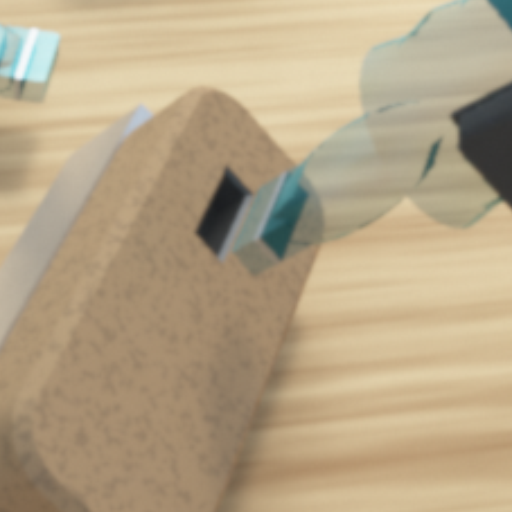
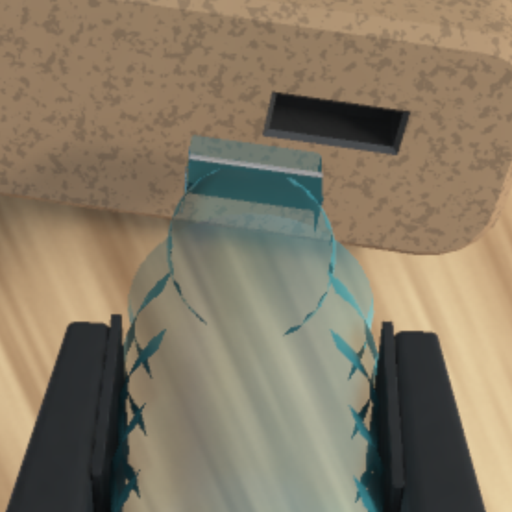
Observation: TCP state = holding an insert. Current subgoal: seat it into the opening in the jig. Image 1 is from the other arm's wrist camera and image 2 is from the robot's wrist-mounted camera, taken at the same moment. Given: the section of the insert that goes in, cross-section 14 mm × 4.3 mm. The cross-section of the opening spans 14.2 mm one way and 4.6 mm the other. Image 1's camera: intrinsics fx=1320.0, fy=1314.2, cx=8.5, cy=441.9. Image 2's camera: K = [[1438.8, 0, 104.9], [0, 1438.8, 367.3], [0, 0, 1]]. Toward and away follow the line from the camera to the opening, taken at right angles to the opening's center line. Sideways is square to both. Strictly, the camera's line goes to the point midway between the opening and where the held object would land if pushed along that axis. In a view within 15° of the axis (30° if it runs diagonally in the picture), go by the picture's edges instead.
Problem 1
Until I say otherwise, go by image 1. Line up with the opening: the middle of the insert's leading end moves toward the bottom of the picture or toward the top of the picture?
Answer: up
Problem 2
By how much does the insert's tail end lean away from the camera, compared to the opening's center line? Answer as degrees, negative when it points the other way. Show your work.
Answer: If it were straight, the insert would be seen about 56° from end-on
It's seen about 56° from end-on
Its tail end leans 56 - 56 = 0°
=> 0
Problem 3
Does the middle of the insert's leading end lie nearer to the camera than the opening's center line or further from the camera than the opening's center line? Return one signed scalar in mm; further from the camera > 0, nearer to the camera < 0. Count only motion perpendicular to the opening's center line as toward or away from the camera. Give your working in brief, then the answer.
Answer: Image 1: tip at (256, 231), opening at (224, 213)
Image 2: tip at (252, 159), opening at (335, 123)
Let g be the gap along the axis, d the offset away from image 1's camera, and s the offset downward in image 1
s ≈ 4.1 mm
In image 1 it looks 2.2 mm out along the axis: 0.82 g + 0.57 d - 0.01 s = 2.2
In image 2 it looks -9.0 mm across the axis (right is positive): 0.79 d - 0.61 s = -9.0
Solving: g = 8.5 mm, d = -8.2 mm
=> -8.2
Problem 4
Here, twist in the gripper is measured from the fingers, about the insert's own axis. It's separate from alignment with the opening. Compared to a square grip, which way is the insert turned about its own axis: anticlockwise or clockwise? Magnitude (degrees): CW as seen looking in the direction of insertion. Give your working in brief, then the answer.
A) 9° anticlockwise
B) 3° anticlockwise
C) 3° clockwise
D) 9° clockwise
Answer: Across its tip, its midline runs from (245, 220) to (266, 242)
Square in the fingers, that would run from (245, 221) to (267, 240)
So it's rolled about 9° clockwise
=> D
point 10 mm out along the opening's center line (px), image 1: (280, 179)
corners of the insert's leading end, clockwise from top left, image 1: (259, 189), (279, 211), (252, 275), (231, 252)
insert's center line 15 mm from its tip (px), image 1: (350, 177)
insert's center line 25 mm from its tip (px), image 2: (249, 308)
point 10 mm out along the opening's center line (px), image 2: (338, 174)
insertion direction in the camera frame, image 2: [0.09, -0.67, 0.74]
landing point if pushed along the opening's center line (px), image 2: (253, 117)
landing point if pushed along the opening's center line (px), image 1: (208, 258)
